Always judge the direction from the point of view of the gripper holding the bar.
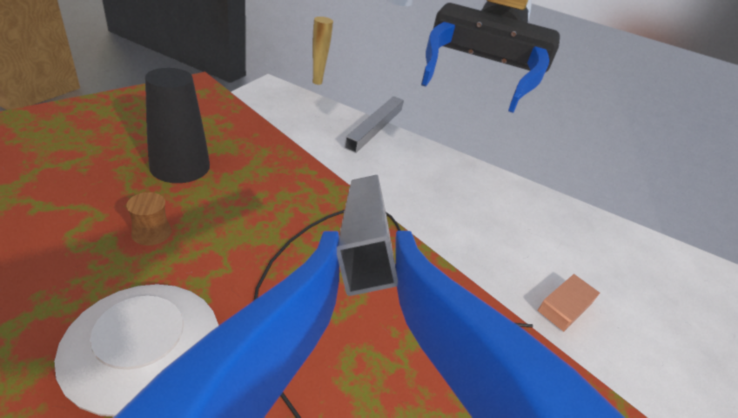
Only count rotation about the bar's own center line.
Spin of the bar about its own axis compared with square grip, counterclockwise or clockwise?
counterclockwise
